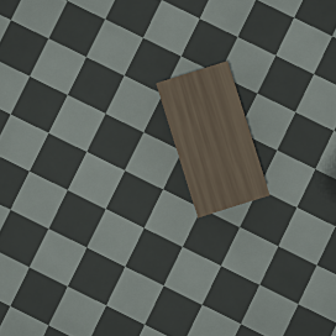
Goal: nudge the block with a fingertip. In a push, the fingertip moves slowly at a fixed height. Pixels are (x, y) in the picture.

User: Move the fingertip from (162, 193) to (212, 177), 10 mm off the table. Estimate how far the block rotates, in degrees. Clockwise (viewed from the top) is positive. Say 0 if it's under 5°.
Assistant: -28
